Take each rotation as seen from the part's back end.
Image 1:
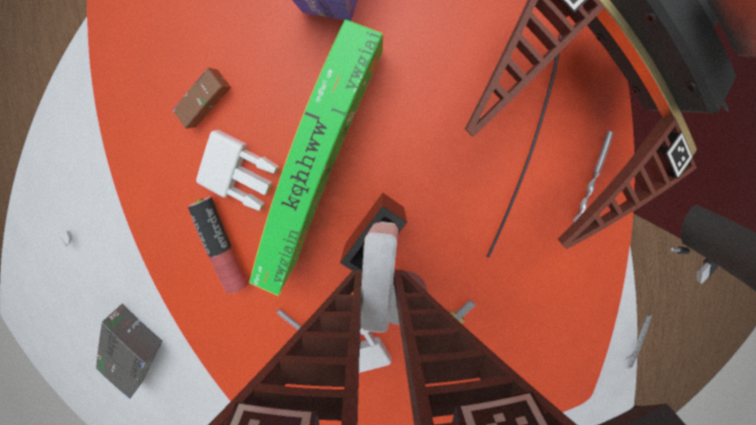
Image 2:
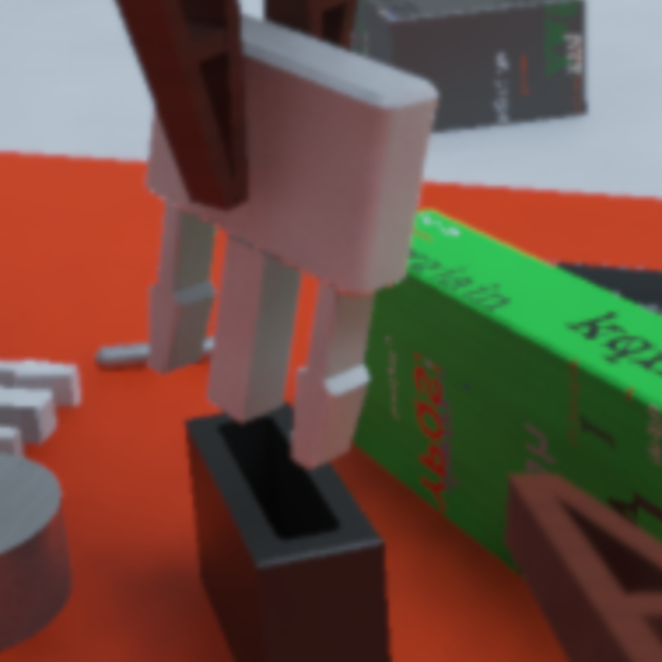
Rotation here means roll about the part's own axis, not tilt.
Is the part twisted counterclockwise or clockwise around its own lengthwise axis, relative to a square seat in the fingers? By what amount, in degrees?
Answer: Clockwise, 5.3°
